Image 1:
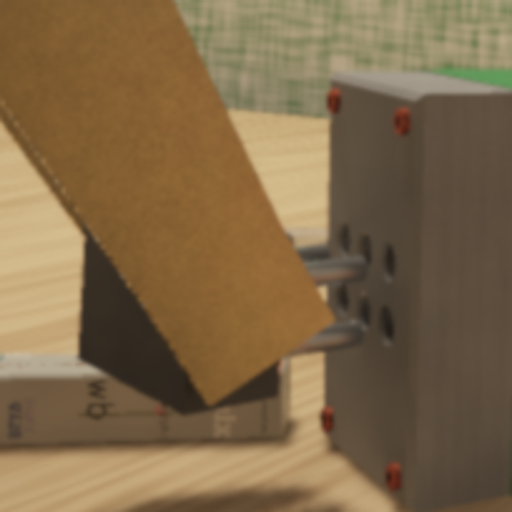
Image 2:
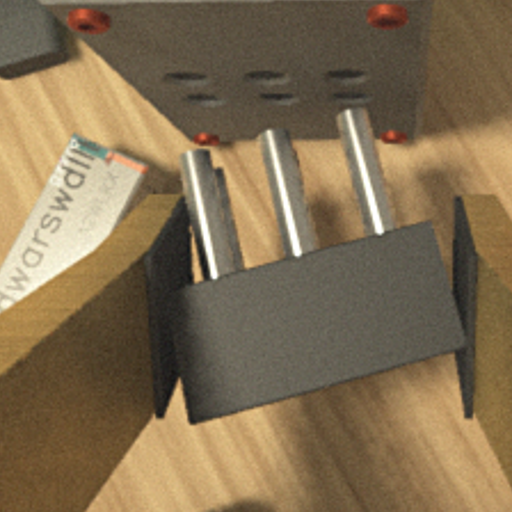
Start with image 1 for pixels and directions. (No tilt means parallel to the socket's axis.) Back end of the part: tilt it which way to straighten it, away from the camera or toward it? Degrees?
Away from the camera, 14.7°
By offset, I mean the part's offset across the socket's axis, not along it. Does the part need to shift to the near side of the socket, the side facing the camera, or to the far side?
far
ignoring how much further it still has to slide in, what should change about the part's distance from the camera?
make it farther
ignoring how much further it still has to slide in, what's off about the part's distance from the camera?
it's too close
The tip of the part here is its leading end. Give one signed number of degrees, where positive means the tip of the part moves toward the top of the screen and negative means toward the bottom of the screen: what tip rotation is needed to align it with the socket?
-1.8
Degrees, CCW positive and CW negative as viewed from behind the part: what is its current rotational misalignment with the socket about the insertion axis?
-1.7°
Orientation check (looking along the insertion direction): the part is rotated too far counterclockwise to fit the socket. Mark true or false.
False
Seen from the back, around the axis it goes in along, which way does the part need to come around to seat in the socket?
Counterclockwise
